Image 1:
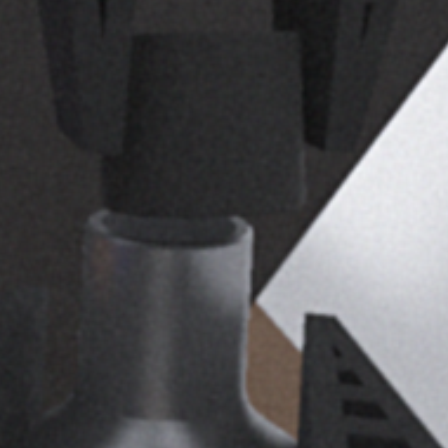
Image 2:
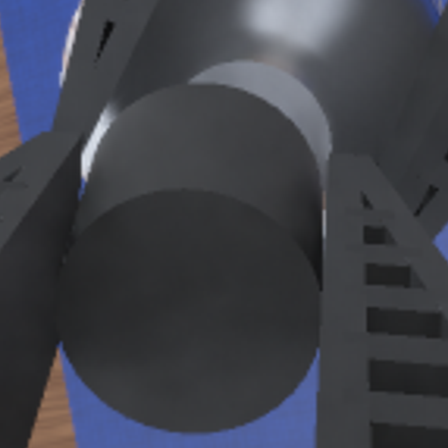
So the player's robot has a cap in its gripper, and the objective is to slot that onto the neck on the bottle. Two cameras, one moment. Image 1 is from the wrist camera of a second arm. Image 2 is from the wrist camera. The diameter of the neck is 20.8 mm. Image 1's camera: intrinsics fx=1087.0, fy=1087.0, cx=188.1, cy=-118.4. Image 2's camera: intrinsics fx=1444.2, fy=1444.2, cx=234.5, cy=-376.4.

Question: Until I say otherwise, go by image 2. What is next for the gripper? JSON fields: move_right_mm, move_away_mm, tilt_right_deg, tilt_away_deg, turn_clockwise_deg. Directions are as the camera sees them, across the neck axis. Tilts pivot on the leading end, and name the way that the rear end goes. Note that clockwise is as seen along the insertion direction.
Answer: {"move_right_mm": 3.5, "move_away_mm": 3.9, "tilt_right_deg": -3, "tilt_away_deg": -6, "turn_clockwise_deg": 0}
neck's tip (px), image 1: [169, 223]
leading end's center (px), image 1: [202, 203]
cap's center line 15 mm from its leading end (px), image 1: [200, 79]
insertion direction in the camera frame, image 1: [-0.05, 1.00, -0.06]
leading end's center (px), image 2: [205, 190]
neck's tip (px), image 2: [232, 218]
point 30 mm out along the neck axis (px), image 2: [202, 375]
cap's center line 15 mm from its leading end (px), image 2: [193, 276]
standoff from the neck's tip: 3.4 mm
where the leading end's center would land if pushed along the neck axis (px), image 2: [208, 177]
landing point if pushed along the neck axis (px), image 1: [201, 231]
